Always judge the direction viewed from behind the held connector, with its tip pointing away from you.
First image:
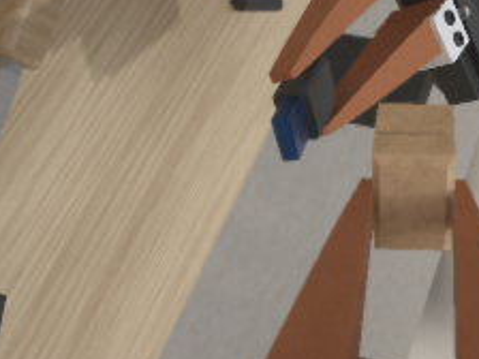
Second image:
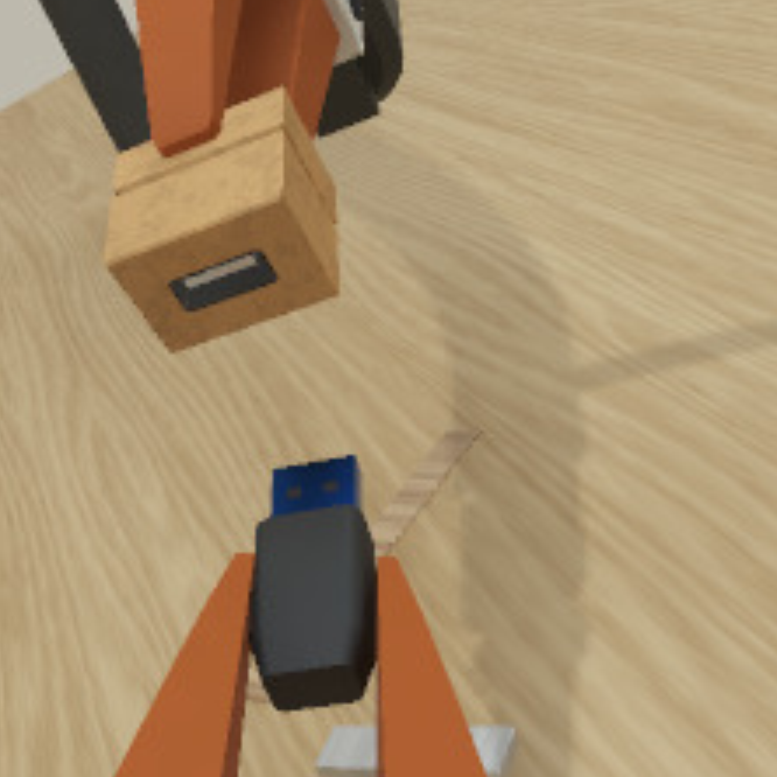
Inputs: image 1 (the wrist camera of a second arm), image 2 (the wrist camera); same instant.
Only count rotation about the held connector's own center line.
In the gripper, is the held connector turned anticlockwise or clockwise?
anticlockwise
